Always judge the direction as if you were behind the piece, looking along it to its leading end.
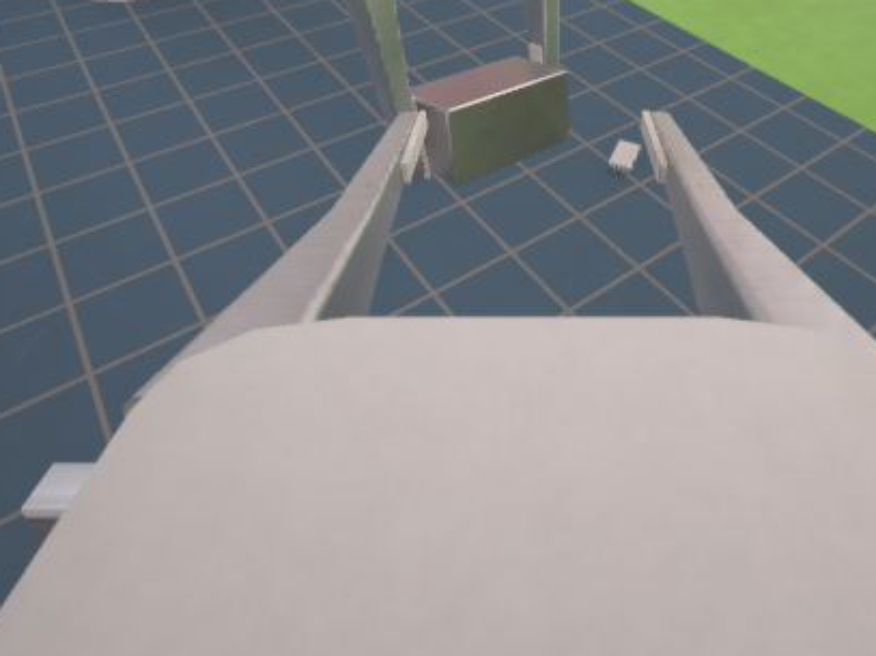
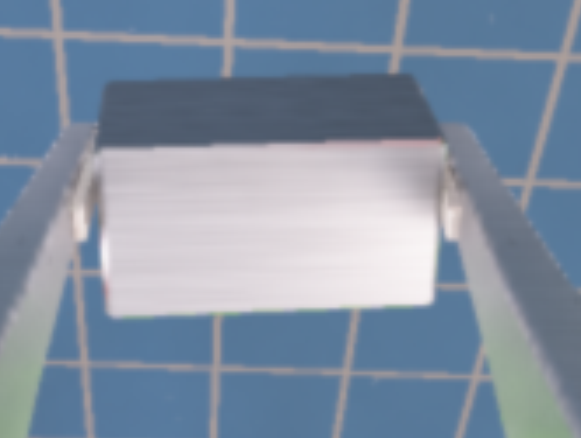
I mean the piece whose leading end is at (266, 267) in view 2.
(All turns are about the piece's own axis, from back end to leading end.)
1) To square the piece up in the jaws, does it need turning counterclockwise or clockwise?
Clockwise
